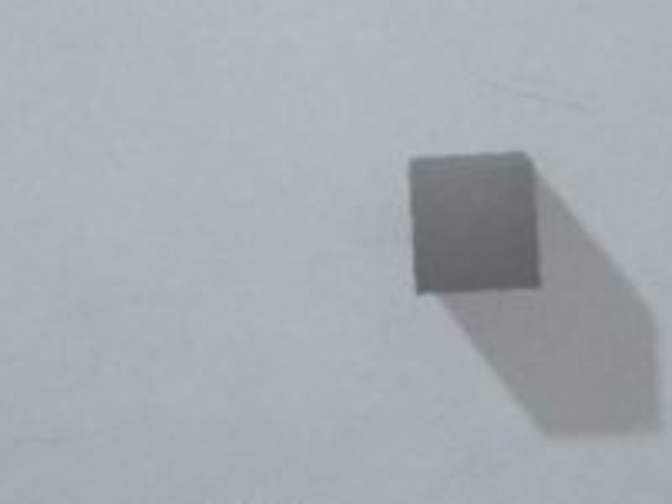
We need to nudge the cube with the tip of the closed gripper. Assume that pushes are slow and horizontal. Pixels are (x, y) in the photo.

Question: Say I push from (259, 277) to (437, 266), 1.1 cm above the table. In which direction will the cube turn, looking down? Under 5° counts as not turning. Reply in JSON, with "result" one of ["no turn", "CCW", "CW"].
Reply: {"result": "CCW"}
